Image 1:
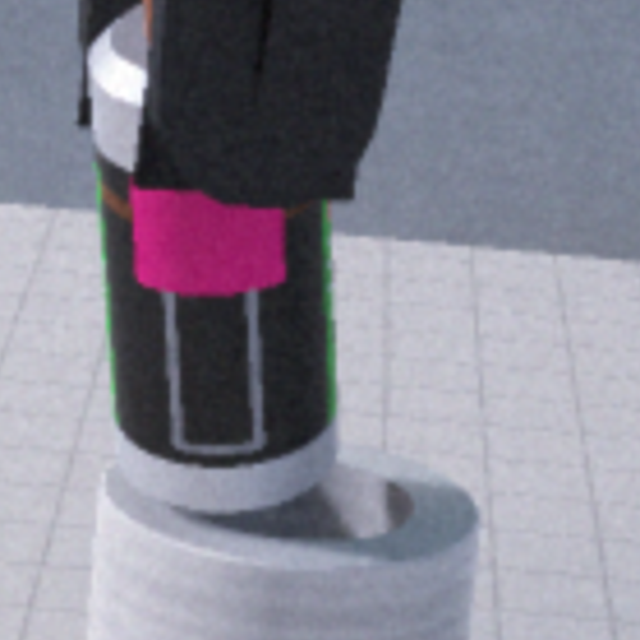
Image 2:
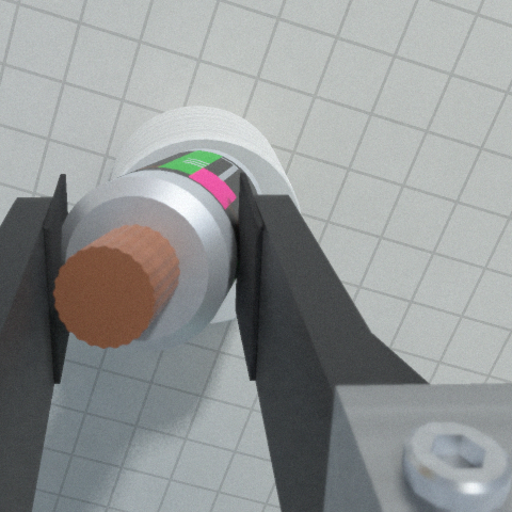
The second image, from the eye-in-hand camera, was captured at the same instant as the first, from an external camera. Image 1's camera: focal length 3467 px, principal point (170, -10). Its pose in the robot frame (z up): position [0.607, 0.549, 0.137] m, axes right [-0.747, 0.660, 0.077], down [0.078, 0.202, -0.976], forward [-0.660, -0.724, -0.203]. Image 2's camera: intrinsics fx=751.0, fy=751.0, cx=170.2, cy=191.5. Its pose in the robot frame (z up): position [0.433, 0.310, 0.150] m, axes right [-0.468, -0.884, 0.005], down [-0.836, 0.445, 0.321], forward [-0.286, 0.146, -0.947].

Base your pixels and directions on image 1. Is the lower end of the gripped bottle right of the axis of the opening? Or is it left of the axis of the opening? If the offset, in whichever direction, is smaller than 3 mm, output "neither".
Left
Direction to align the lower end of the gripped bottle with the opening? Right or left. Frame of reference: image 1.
Right
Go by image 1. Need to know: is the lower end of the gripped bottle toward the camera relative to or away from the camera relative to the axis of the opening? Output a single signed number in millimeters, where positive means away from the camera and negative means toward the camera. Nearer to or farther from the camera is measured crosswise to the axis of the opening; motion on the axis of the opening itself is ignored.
-2
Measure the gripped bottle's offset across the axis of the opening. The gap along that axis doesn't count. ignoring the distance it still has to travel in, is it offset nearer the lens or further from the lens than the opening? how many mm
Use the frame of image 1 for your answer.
nearer the lens, 2 mm
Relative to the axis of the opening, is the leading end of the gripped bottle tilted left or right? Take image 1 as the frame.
Right
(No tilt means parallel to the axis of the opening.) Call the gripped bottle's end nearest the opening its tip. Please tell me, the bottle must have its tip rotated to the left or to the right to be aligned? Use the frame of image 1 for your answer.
To the left.
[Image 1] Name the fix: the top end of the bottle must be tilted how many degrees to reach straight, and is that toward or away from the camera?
16 degrees away from the camera
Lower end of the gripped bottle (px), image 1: (228, 464)
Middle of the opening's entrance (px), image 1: (290, 495)
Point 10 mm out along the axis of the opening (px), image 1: (299, 394)
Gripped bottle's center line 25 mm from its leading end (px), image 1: (216, 234)
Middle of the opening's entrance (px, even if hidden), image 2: (201, 235)
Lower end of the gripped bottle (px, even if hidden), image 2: (204, 208)
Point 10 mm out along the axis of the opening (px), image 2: (204, 257)
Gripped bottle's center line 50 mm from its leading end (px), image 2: (124, 279)
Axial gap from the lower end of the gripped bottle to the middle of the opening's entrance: 3 mm
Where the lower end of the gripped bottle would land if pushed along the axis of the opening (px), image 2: (203, 202)
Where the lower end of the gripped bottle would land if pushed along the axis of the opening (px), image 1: (225, 495)
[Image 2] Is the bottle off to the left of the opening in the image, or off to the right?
It's off to the right.
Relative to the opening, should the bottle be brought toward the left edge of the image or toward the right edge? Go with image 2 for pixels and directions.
It should be brought toward the left edge.
